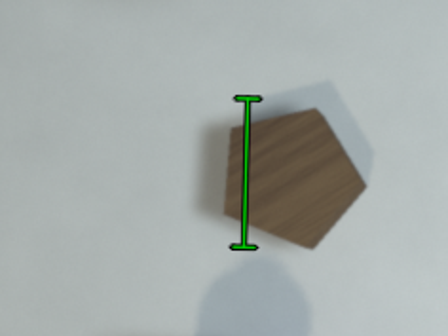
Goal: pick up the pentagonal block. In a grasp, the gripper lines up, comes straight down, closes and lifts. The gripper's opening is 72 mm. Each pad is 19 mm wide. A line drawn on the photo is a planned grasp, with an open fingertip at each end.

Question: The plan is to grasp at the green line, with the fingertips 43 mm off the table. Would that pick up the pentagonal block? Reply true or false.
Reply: false
